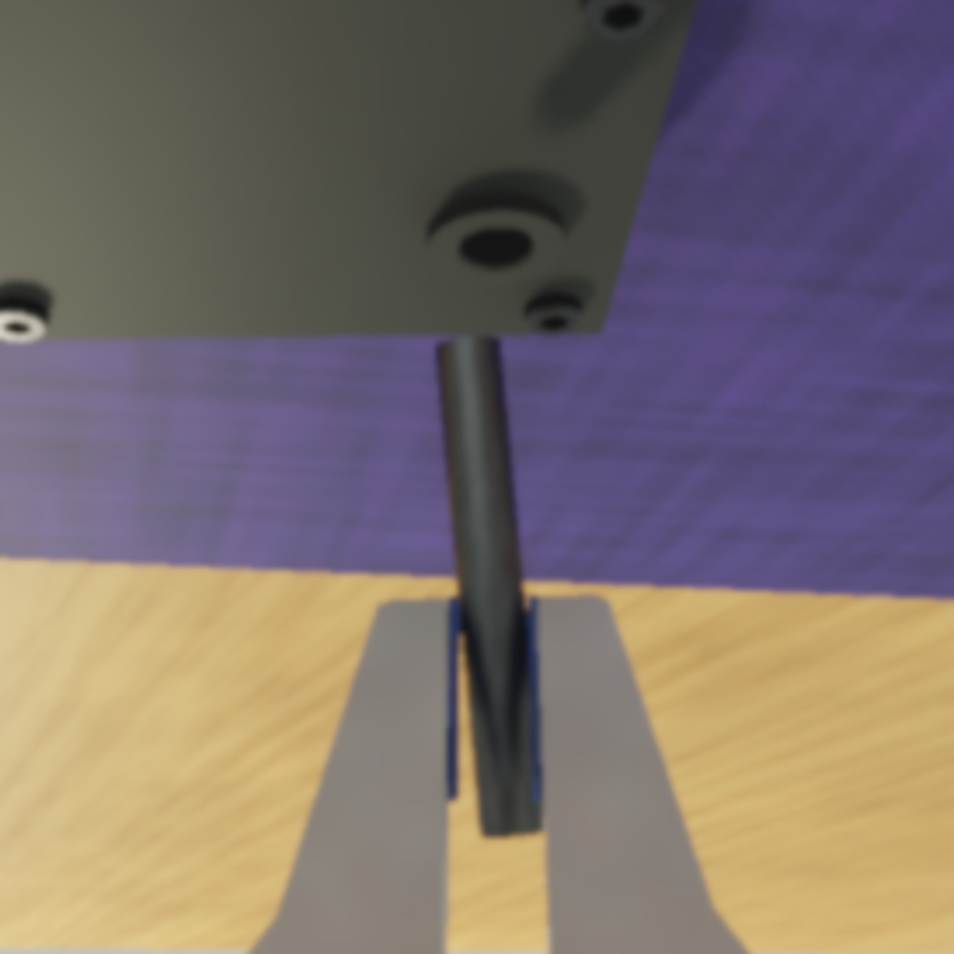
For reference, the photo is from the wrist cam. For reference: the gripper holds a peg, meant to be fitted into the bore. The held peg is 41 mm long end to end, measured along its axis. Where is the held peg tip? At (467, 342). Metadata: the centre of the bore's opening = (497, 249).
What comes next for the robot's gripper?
Tilt the peg's rear end 2.4° left and 18.6° towards the camera, pivoting on its tip. Move the peg 3 mm right and 1 mm towards the camera. Then push it straight in.
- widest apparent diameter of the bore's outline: 75 px
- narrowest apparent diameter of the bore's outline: 39 px
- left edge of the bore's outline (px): (459, 251)
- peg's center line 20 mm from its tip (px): (489, 577)
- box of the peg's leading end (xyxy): [434, 336, 500, 349]
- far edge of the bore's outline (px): (497, 269)
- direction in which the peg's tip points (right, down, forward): [-0.09, -0.99, 0.14]
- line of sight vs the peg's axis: 80.5°
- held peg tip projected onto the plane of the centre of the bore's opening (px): (463, 257)
